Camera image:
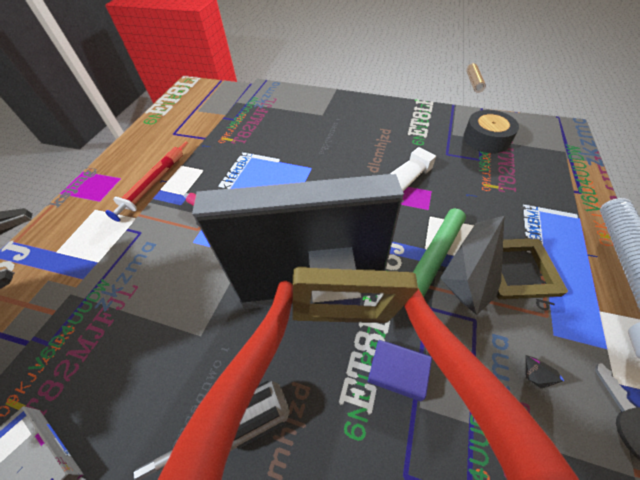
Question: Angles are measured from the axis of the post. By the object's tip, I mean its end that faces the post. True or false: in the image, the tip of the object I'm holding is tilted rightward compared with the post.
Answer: True

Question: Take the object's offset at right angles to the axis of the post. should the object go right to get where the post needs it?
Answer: no

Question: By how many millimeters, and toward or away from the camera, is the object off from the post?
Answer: 27.8 mm toward the camera.

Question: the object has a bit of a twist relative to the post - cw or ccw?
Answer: cw

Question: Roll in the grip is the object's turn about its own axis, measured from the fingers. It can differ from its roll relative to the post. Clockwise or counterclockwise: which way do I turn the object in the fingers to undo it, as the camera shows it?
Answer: counterclockwise

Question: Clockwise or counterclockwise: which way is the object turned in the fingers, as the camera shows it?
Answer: clockwise

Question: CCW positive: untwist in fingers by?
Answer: +7°

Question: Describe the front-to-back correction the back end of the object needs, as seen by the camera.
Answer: Leaning toward the camera

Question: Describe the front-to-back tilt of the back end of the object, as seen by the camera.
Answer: Leaning away from the camera

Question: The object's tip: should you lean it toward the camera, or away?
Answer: away
